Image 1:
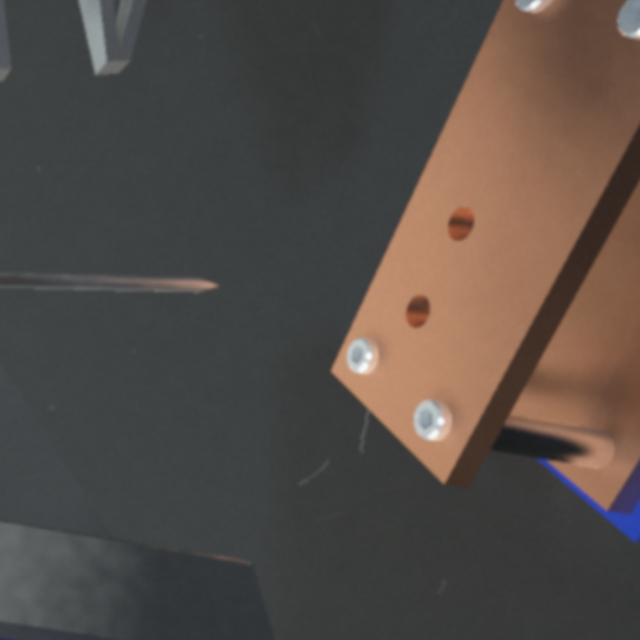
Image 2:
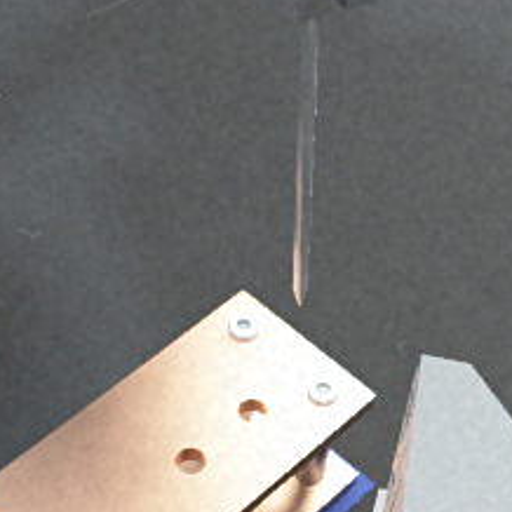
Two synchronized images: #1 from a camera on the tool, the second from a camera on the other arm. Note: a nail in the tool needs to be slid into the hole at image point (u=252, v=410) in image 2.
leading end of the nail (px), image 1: (217, 285)
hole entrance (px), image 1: (417, 311)
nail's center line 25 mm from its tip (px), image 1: (40, 281)
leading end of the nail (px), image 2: (299, 304)
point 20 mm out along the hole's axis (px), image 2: (259, 323)
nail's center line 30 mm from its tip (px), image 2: (307, 95)
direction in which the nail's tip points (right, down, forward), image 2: [-0.06, 0.67, 0.74]
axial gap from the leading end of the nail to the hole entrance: 25.0 mm
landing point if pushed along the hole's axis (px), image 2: (286, 415)
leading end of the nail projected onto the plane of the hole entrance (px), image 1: (391, 317)
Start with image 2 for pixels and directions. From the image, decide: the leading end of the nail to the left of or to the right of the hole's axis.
right
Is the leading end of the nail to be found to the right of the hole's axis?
yes
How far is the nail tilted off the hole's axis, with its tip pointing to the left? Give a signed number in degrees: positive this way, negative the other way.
-3
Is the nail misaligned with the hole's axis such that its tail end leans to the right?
no
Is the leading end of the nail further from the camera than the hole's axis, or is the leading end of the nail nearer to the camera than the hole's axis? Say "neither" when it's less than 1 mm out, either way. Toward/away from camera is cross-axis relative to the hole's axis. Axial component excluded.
neither
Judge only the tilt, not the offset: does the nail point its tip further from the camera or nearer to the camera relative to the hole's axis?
nearer
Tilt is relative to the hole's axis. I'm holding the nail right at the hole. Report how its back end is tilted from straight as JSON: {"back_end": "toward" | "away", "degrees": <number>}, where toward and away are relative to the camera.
{"back_end": "away", "degrees": 10}
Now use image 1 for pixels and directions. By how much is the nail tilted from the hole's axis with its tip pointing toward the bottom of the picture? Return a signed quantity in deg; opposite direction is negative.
-8
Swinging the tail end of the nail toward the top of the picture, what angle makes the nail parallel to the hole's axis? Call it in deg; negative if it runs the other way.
8
